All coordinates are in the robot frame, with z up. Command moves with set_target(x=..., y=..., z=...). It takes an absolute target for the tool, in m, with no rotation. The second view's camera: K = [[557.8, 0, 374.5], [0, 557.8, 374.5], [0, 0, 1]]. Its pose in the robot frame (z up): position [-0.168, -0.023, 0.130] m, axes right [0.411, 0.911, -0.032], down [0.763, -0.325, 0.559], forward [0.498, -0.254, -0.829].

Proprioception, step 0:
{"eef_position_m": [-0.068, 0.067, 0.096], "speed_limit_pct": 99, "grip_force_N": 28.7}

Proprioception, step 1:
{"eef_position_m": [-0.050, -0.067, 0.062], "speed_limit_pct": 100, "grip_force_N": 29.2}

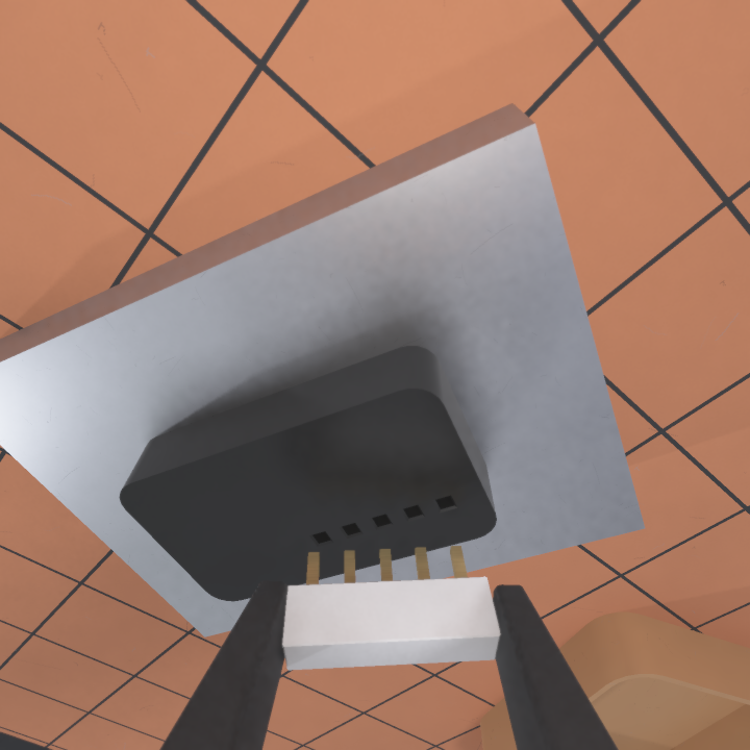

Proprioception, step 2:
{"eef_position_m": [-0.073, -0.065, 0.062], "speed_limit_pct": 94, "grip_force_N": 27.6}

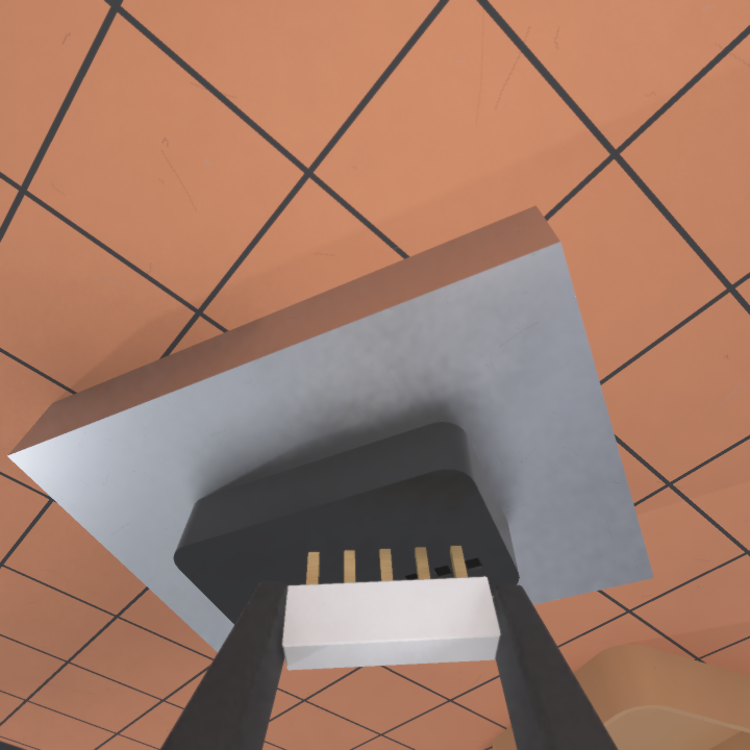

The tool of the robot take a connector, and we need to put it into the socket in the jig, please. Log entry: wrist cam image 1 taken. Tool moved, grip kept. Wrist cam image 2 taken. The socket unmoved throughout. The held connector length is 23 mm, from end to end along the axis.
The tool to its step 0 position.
set_target(x=-0.068, y=0.067, z=0.096)

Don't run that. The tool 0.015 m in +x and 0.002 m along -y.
set_target(x=-0.058, y=-0.067, z=0.062)
